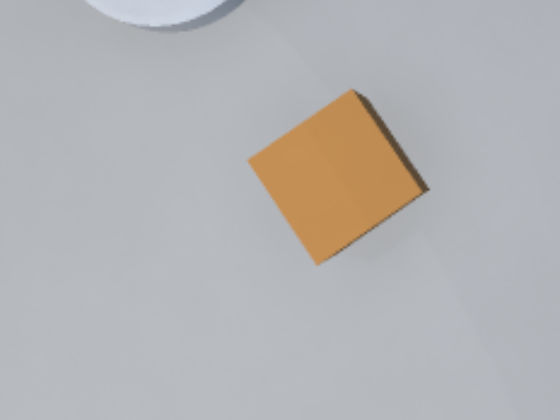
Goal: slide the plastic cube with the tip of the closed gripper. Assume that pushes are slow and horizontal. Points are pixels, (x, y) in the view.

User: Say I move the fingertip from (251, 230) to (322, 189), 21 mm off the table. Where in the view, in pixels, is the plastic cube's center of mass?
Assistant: (344, 175)

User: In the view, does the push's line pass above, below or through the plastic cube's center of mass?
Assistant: Through it

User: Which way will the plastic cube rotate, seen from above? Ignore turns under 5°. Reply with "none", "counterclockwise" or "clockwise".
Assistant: none
